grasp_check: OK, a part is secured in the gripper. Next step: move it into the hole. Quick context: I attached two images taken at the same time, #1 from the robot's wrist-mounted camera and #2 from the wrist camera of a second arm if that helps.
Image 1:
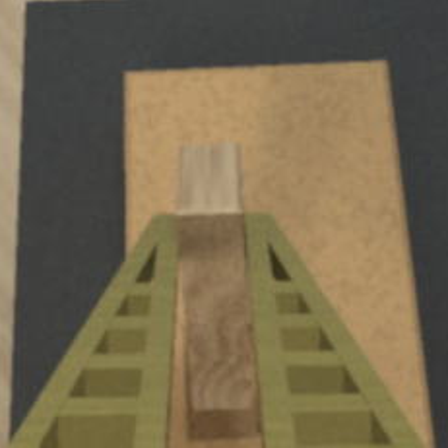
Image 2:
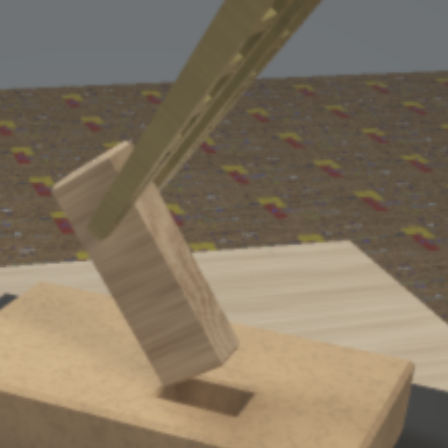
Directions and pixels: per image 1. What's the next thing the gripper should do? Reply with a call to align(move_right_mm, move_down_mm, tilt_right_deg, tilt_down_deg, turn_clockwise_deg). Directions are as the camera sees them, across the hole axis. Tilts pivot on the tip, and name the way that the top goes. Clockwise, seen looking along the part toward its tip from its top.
align(0.0, 1.0, 3, 34, -2)
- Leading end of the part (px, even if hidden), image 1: (222, 373)
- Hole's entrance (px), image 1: (222, 380)
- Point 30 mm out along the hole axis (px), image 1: (223, 372)
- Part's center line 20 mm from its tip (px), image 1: (217, 300)
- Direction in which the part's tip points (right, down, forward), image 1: [0.05, 0.85, 0.52]
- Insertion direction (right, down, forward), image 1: [0.00, 0.41, 0.91]
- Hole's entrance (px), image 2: (205, 392)
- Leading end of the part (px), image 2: (203, 367)
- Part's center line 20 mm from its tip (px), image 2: (159, 288)
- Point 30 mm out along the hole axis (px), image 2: (215, 264)
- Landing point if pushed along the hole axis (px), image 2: (201, 391)
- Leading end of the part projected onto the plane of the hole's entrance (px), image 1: (222, 375)

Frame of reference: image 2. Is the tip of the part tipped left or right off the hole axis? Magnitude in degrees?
33° right

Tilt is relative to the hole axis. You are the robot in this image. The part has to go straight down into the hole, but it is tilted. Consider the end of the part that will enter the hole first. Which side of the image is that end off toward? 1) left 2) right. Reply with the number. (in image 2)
2

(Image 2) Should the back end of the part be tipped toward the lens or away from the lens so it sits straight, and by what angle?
Toward the lens, 12°
